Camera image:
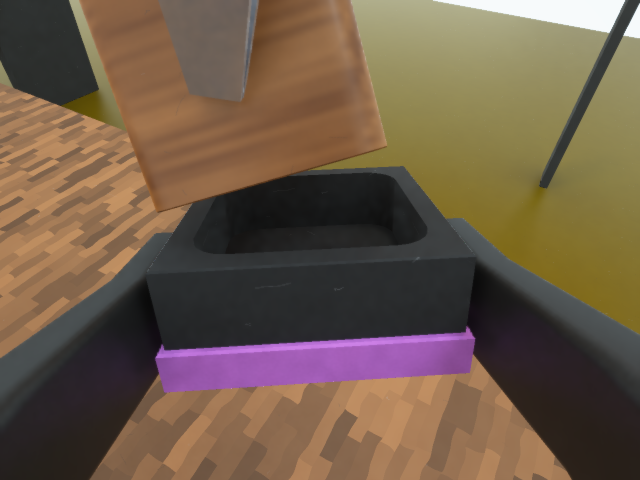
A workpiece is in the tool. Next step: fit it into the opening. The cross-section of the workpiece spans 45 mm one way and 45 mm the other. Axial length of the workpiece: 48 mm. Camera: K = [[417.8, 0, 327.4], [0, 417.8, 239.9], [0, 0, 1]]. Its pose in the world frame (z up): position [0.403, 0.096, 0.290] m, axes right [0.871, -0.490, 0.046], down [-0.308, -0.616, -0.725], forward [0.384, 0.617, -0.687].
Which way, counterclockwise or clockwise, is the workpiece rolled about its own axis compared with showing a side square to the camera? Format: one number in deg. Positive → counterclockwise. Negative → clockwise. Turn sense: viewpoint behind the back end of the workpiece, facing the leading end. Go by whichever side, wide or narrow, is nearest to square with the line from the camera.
-10.7
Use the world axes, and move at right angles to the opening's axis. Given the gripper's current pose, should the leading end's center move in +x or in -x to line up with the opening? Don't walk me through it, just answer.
+x
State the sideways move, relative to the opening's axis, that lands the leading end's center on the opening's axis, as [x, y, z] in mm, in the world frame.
[7.8, 3.8, -1.9]
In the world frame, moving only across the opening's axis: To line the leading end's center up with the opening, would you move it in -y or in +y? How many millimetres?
+y, 3.8 mm
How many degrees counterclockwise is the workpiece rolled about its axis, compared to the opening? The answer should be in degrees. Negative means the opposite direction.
-5.5
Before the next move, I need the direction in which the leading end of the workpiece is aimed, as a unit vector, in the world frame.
[0.02, -0.60, -0.80]
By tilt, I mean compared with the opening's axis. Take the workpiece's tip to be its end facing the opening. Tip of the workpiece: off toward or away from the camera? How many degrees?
Toward, 15.4°
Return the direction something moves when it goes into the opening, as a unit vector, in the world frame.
[-0.08, -0.30, -0.95]
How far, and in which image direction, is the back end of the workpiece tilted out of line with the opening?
12.9° to the left
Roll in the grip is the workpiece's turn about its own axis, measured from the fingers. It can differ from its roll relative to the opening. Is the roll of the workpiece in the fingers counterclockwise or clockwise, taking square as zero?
counterclockwise
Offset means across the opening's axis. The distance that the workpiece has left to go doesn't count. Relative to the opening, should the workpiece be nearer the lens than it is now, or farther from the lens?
Farther
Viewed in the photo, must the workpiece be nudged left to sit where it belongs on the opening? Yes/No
No
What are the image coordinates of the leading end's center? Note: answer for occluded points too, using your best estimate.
[285, 174]
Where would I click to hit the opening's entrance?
[310, 204]
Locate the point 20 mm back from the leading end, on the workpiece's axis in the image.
[258, 84]
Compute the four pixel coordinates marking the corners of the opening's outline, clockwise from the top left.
[225, 178], [390, 171], [438, 243], [183, 256]
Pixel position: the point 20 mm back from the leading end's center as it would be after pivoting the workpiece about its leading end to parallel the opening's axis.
[278, 79]
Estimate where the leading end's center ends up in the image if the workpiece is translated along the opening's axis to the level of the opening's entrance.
[288, 216]
